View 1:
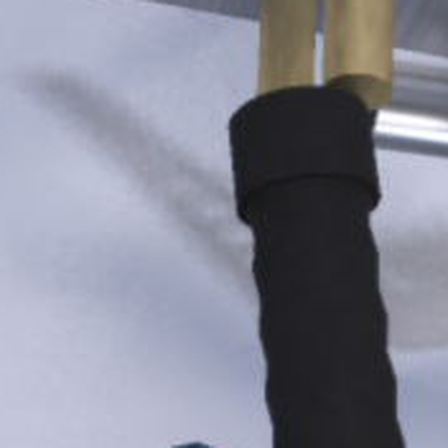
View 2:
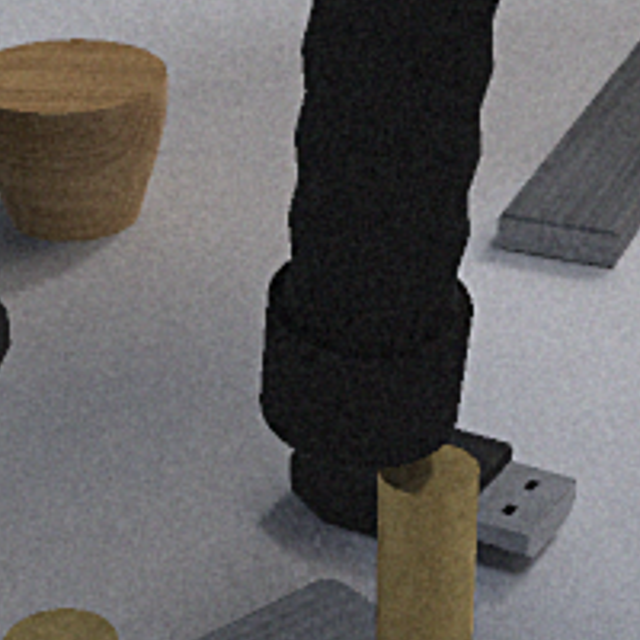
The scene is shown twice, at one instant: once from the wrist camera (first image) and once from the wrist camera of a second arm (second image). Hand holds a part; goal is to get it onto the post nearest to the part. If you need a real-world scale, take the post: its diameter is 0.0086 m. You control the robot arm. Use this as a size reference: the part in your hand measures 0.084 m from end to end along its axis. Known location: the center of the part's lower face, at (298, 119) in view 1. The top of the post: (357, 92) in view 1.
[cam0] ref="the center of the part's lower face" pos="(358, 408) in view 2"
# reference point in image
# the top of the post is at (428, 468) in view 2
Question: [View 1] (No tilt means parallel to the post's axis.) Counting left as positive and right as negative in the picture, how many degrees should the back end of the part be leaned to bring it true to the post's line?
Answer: 8°
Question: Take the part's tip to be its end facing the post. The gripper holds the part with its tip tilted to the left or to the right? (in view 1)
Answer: The tip is tilted to the left.
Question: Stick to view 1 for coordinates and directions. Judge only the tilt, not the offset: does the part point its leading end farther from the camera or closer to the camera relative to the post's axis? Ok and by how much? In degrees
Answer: Closer, 3 degrees
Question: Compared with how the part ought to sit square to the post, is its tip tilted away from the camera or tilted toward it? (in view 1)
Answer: Toward it
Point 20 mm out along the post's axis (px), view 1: (354, 242)
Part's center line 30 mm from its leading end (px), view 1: (327, 359)
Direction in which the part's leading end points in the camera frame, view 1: [-0.13, -0.90, 0.42]
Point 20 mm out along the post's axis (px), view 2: (434, 254)
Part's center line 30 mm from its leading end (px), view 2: (393, 97)
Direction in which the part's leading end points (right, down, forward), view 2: [-0.08, 0.79, 0.61]
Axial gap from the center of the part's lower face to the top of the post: 3.8 mm
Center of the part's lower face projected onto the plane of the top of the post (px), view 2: (358, 446)
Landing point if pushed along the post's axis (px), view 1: (299, 92)
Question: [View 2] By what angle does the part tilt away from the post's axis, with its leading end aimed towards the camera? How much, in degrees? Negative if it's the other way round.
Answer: -7
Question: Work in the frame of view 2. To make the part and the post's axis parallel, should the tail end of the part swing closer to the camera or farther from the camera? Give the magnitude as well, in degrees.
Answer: Farther, 7 degrees
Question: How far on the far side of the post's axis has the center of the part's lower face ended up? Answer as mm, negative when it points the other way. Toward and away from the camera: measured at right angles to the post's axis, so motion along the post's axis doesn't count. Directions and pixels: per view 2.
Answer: 3.3
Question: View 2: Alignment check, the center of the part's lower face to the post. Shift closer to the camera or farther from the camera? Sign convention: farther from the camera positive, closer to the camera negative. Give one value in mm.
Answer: -3.3
